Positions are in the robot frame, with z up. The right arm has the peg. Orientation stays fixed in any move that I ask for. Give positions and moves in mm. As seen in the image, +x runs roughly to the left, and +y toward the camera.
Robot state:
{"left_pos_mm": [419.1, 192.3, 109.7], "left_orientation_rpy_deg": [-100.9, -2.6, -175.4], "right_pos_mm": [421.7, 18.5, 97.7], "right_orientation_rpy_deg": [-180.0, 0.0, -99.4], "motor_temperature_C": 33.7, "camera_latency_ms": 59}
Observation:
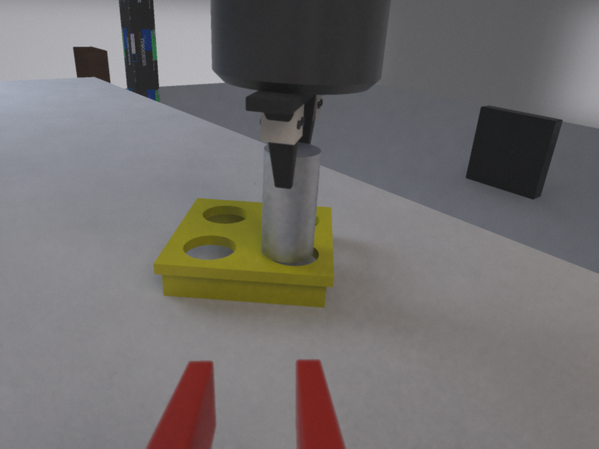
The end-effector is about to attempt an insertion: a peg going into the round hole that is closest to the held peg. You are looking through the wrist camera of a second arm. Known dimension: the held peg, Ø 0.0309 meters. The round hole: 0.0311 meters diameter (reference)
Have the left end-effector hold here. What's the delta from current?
[0.0, 0.0, 0.0]
